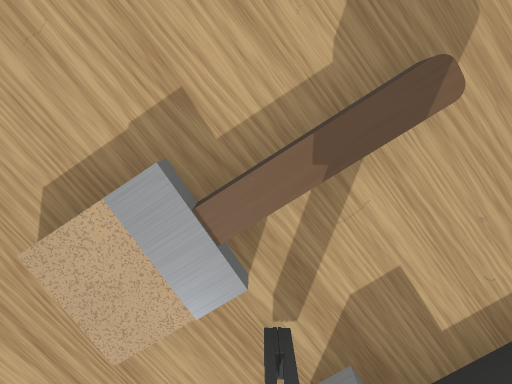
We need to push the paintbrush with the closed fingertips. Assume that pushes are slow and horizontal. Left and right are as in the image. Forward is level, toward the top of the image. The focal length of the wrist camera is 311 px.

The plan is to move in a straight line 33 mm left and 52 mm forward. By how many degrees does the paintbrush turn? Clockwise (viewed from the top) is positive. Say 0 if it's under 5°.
0

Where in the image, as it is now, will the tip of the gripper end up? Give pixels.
(201, 230)
